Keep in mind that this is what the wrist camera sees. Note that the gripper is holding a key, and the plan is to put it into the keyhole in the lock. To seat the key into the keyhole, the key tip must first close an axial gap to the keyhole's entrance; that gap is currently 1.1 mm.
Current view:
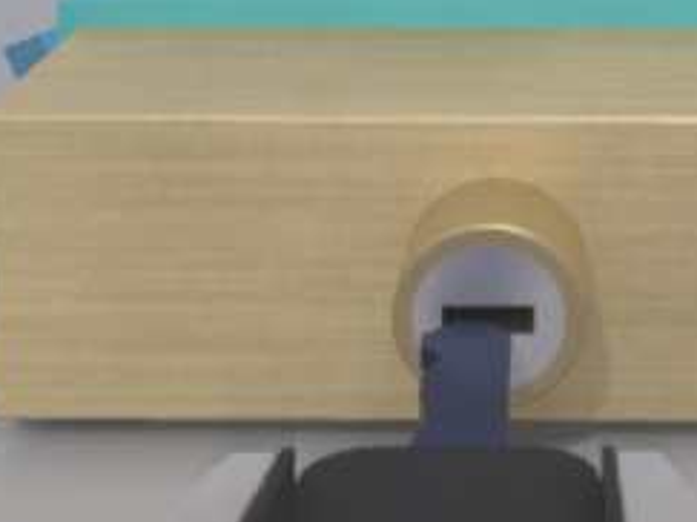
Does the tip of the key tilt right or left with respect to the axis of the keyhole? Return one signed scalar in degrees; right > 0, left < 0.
-1
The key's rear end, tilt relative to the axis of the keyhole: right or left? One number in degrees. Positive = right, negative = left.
1
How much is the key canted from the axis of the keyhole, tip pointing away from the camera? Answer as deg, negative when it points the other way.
1
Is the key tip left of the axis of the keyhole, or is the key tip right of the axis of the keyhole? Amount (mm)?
Left, 1.6 mm
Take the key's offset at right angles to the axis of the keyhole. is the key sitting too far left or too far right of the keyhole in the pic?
too far left
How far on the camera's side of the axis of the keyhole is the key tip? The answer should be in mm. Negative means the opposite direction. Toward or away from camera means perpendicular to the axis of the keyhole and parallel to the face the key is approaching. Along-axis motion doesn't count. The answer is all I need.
-1.2
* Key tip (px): (468, 333)
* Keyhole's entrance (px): (488, 319)
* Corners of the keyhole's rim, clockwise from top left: (441, 304), (535, 304), (535, 333), (441, 333)
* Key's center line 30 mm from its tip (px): (450, 484)
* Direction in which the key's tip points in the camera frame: [-0.01, -0.14, 0.99]
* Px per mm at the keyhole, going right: 10.9
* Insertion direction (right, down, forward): [0.01, -0.15, 0.99]
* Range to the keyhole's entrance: 17.6 cm
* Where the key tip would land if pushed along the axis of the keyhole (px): (469, 328)
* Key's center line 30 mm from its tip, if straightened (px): (442, 489)
